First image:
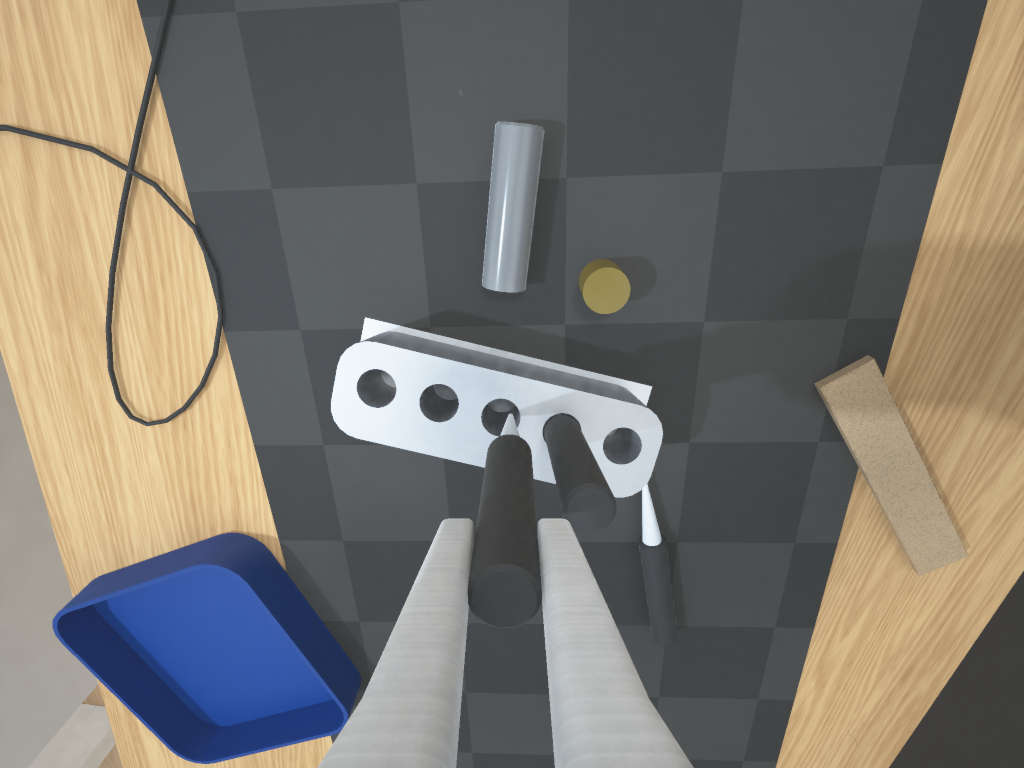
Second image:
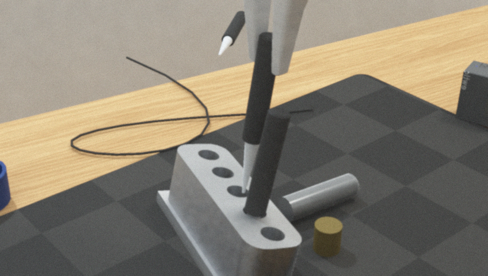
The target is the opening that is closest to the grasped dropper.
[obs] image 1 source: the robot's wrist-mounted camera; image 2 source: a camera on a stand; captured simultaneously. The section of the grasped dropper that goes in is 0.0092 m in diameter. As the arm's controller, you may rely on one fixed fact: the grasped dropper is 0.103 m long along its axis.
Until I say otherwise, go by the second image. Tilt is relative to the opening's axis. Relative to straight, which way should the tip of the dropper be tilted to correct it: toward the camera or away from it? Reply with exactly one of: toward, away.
toward
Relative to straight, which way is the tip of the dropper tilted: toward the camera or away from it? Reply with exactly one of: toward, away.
away
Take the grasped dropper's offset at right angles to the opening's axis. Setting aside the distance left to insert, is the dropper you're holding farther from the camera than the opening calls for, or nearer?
Nearer
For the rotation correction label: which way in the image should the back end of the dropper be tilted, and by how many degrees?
Right, 3°
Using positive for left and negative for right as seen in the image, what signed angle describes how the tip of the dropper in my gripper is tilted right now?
-3°
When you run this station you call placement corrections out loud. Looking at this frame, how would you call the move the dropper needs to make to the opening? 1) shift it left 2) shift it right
1
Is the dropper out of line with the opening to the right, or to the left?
right
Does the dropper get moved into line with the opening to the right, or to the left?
left
